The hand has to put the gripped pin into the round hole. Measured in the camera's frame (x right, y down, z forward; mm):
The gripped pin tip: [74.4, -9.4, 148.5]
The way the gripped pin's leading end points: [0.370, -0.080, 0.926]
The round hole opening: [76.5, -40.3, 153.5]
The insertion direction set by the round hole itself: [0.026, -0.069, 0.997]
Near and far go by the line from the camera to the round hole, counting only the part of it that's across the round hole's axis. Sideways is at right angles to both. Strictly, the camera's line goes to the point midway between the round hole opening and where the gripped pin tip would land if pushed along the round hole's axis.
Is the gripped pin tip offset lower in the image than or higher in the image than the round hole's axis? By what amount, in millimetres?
Lower, 29.5 mm
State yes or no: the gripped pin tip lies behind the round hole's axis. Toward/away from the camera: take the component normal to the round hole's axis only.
No
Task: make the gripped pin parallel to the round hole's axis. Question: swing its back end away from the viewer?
Yes
